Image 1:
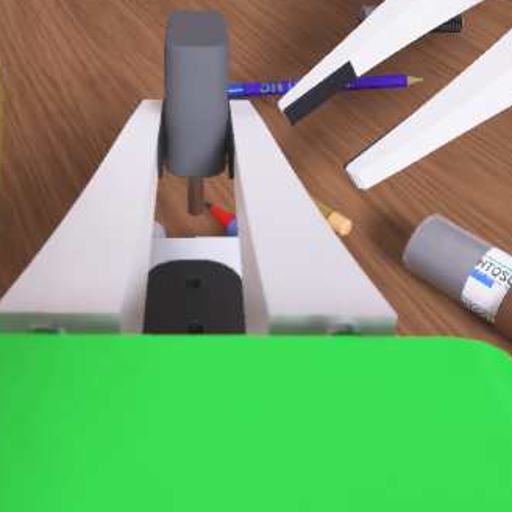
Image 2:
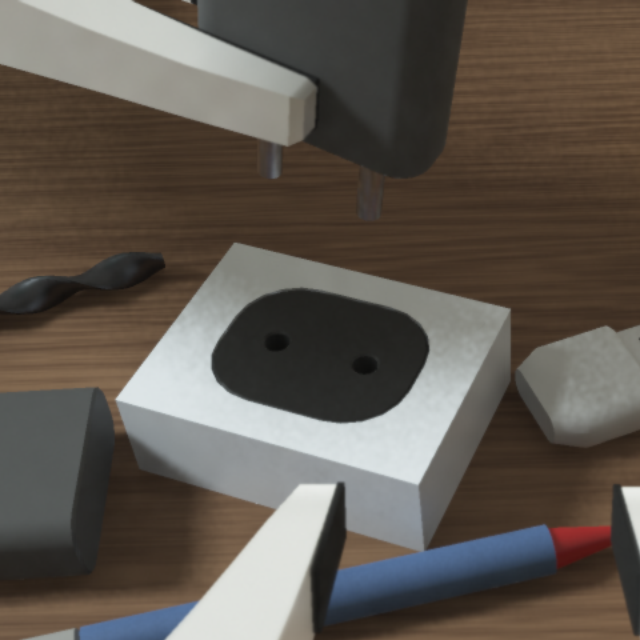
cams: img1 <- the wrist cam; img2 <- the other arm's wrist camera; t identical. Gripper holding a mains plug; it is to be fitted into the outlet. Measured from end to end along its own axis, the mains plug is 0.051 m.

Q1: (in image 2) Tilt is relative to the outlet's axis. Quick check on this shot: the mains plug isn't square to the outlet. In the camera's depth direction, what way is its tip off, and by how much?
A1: Away from the camera, 5°
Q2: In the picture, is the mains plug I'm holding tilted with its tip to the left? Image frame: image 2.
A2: Yes
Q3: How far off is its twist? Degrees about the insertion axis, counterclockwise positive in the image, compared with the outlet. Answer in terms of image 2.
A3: -3
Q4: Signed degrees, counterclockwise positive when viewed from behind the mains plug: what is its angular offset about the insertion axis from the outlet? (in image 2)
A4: -3
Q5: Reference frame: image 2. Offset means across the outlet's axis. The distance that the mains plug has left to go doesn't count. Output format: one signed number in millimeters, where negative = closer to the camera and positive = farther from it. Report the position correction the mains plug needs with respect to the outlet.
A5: 2
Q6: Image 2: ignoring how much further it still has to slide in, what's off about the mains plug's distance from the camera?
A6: it's too close
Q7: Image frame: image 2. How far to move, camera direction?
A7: 2 mm away from the camera.
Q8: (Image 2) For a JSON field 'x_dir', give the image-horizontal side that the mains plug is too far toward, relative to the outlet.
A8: right
